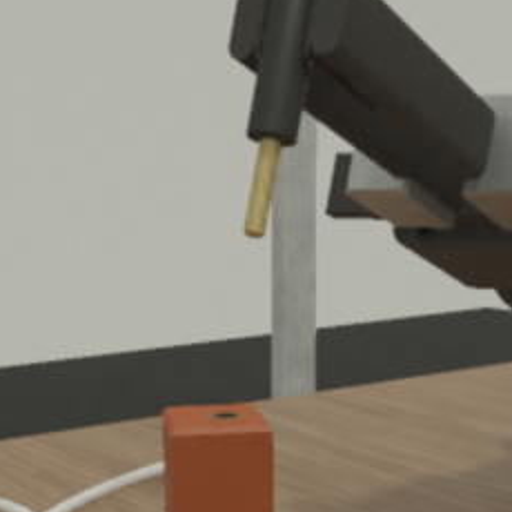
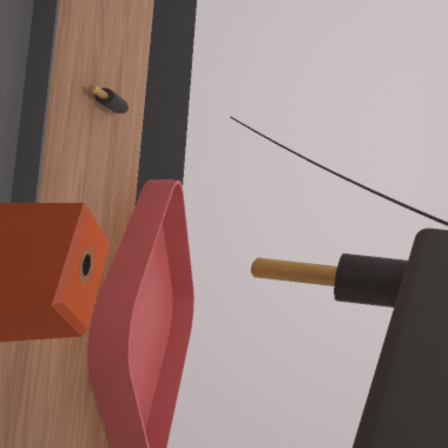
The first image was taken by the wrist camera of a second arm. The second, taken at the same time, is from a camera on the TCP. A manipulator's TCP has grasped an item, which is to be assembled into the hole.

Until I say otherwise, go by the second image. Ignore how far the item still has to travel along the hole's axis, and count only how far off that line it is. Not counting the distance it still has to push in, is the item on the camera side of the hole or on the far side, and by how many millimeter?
On the camera side, 7.4 mm.
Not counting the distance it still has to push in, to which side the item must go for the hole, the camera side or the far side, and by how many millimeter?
To the far side, 7.4 mm.
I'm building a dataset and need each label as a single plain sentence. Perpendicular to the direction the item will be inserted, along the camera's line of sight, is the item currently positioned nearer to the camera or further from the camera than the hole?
It is positioned nearer to the camera.
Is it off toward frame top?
No
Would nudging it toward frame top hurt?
No
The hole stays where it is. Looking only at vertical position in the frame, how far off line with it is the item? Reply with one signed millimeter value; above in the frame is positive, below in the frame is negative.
-1.6 mm
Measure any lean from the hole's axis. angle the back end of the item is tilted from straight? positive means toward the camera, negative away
+17.9°
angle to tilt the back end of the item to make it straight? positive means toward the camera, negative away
-17.9°
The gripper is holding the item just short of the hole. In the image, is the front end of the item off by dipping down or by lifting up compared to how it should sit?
up
